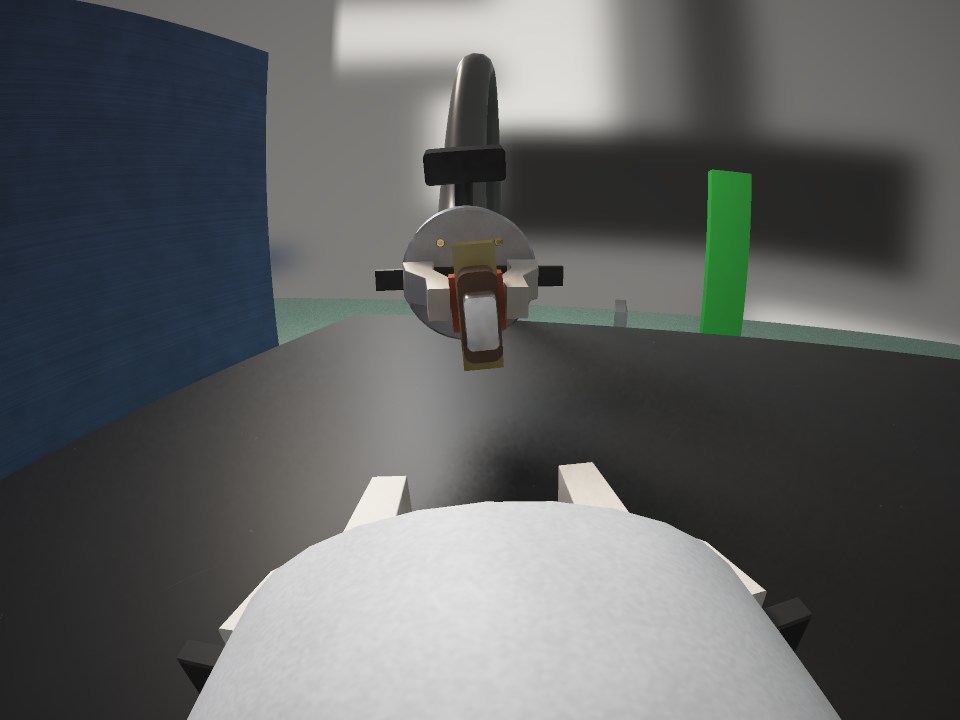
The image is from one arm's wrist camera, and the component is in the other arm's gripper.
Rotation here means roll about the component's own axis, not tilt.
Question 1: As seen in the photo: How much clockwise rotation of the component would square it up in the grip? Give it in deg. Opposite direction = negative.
+4

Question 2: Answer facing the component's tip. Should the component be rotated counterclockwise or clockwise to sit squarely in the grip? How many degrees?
4° clockwise

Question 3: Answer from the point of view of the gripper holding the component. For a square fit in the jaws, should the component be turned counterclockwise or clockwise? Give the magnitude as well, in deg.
4° counterclockwise
